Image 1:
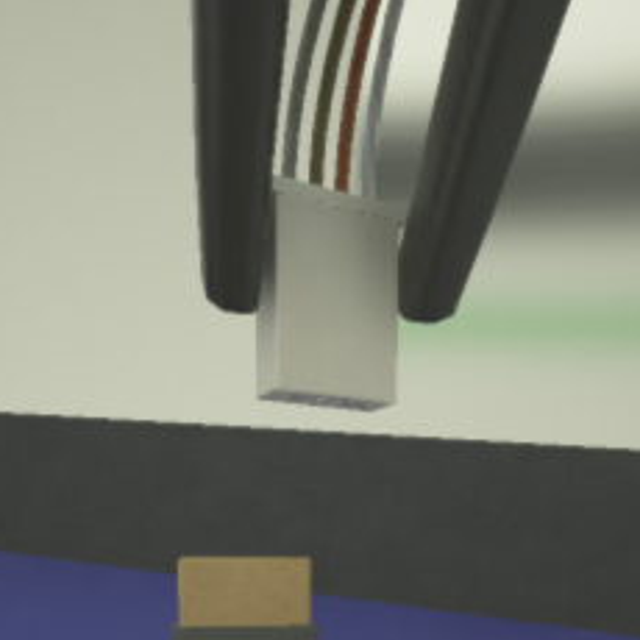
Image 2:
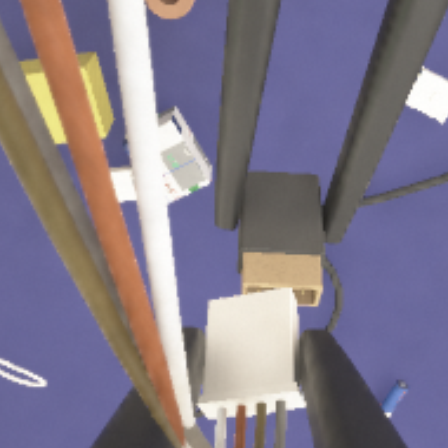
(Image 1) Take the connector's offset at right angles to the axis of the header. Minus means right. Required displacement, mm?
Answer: 13 mm
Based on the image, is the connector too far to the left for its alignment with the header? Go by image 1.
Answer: No
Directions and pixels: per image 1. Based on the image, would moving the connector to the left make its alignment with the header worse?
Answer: No
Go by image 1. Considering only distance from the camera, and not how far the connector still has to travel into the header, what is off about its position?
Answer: It is too close to the camera
